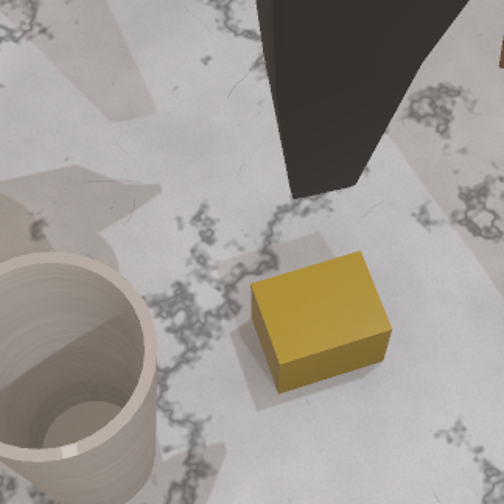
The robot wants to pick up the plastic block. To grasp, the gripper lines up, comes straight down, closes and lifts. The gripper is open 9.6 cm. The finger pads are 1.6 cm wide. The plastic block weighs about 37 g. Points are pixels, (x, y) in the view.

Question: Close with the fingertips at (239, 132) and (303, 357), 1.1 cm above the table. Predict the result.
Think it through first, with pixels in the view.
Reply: Way in: a finger hits the plastic block at (288, 341).
Answer: A finger hits the plastic block on the way in.
